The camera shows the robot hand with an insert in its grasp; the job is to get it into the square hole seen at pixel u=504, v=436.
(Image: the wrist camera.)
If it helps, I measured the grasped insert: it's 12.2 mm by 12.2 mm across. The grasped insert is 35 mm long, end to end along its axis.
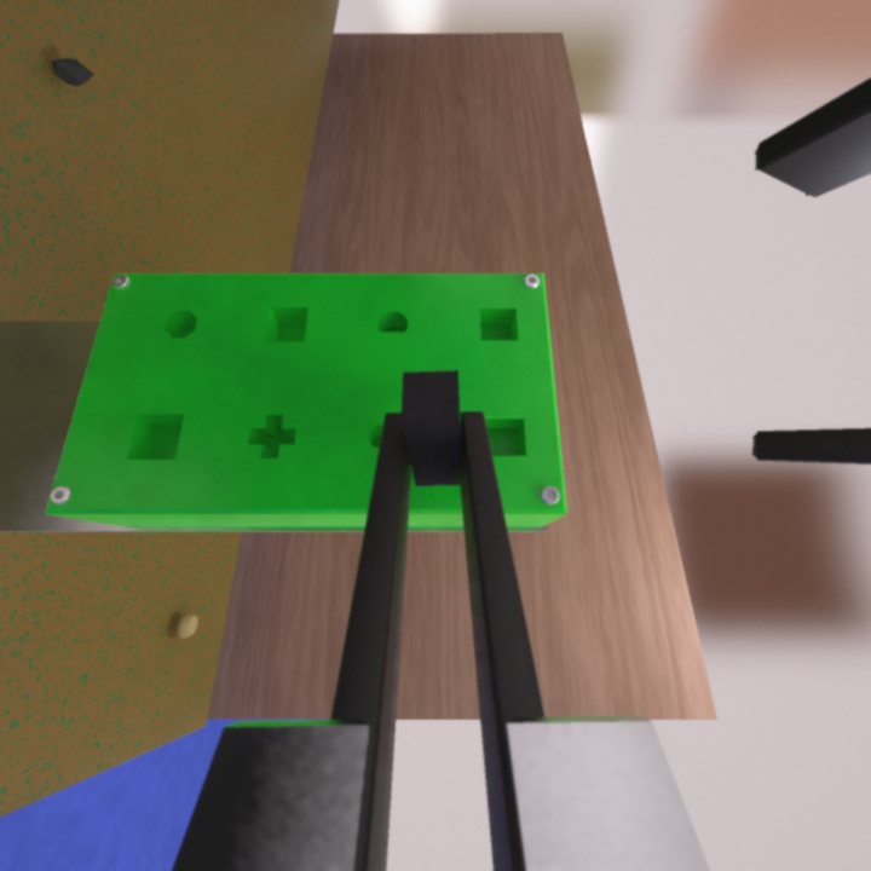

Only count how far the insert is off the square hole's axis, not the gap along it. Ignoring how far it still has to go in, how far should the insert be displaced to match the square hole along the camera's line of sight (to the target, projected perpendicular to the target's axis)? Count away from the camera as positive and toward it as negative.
+19.7 mm
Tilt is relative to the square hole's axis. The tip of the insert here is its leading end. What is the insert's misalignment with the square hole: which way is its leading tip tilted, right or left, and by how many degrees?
Right, 6 degrees
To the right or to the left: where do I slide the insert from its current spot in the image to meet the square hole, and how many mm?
To the right, 17.1 mm
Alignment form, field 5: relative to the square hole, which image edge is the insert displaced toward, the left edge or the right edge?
Left edge
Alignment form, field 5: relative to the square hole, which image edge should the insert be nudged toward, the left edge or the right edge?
Right edge
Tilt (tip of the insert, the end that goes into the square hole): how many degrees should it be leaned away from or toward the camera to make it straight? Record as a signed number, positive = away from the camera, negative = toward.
10°
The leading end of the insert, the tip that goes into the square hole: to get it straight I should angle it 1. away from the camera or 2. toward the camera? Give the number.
1
